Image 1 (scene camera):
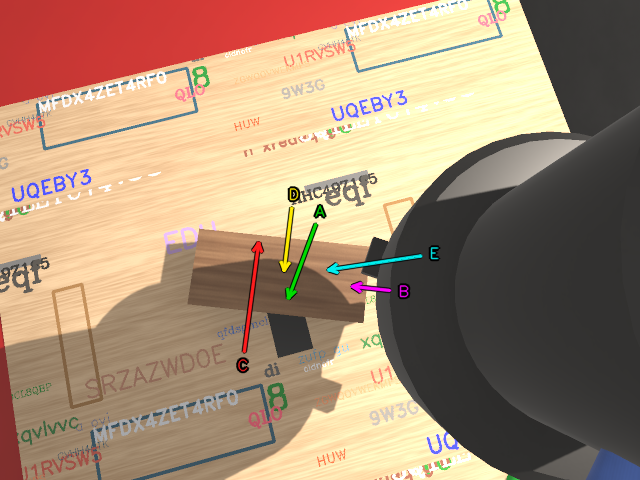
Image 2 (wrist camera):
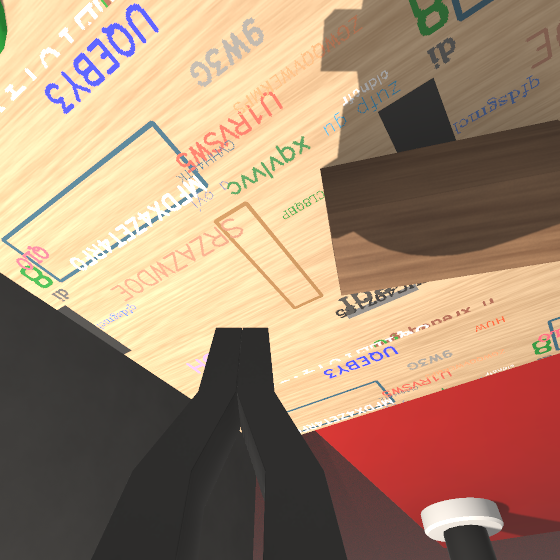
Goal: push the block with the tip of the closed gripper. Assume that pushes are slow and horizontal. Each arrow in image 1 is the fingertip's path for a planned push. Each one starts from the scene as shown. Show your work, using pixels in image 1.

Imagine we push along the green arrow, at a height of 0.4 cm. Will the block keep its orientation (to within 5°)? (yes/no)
Center of mass: [282, 277]
Path: [315, 224] to [288, 297]
Looking along the push, its line passes 0.6 cm left of the center of mass.
Pushing on the left turns it clockwise.
Answer: no

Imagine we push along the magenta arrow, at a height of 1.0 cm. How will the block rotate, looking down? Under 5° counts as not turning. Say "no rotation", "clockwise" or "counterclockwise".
Center of mass: [282, 277]
Path: [389, 290] to [352, 286]
The line of the push goes through the center of mass.
That leaves almost no lever to turn it.
Answer: no rotation

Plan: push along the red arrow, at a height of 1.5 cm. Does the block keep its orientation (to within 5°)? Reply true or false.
Center of mass: [282, 277]
Path: [244, 351] to [258, 243]
Looking along the push, its line passes 1.8 cm left of the center of mass.
Pushing on the left turns it clockwise.
Answer: false
